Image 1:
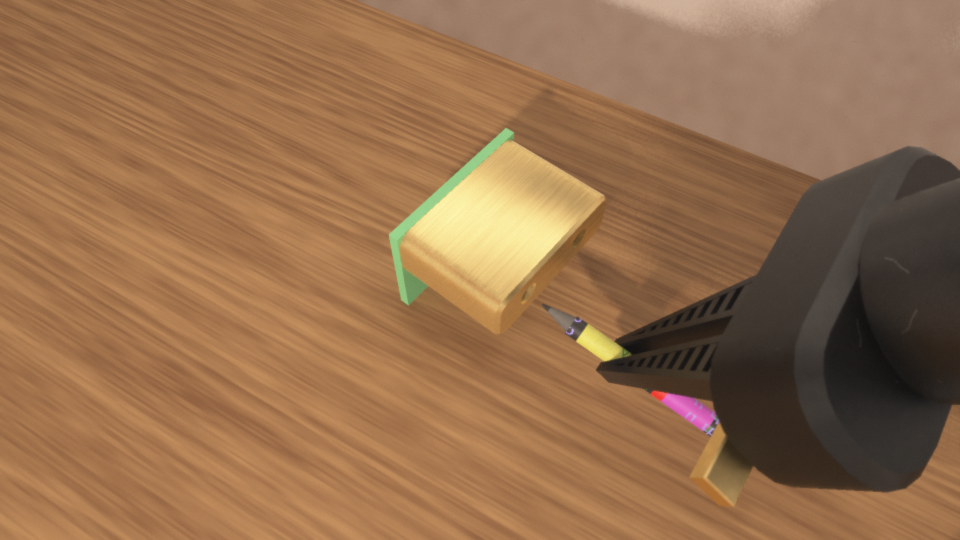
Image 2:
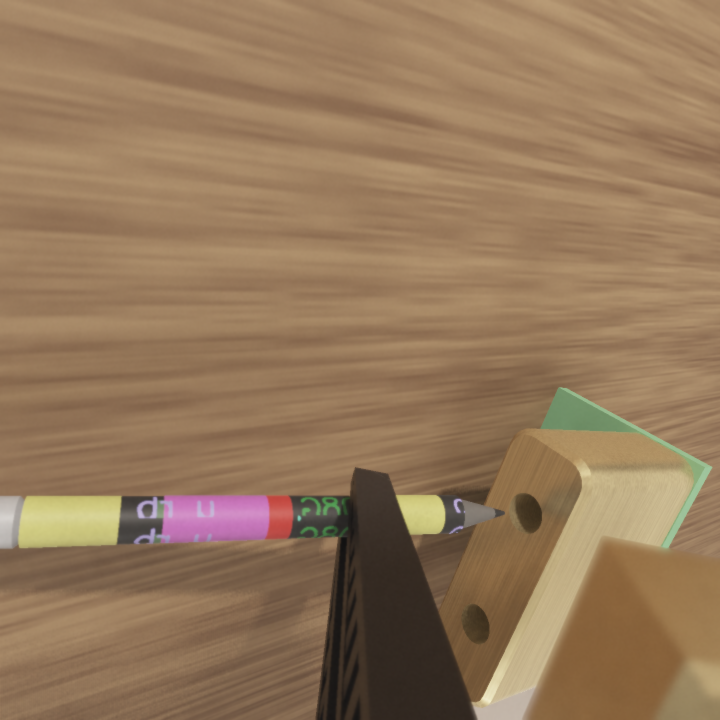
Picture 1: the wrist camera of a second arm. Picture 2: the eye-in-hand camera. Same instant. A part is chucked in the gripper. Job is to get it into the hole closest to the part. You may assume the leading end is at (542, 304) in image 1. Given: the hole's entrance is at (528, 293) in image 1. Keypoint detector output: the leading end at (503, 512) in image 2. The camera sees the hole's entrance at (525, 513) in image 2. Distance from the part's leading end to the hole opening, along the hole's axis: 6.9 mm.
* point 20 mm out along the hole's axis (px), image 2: (467, 519)
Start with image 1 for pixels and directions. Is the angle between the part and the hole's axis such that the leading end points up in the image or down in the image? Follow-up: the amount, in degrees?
0.8° up
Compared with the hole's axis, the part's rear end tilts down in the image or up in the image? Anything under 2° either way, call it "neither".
neither
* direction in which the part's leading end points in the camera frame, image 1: [-0.81, -0.57, 0.14]
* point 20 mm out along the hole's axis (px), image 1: (569, 322)
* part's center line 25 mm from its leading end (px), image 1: (595, 341)
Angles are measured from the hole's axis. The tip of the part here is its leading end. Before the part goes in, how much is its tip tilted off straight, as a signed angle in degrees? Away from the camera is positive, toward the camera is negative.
-12.7°
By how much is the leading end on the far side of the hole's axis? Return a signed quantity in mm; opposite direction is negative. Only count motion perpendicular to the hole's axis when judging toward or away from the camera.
+0.8
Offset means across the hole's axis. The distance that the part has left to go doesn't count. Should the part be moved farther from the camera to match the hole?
No
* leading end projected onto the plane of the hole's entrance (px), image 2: (522, 511)
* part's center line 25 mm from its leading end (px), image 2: (410, 514)
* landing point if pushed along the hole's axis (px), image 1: (528, 294)
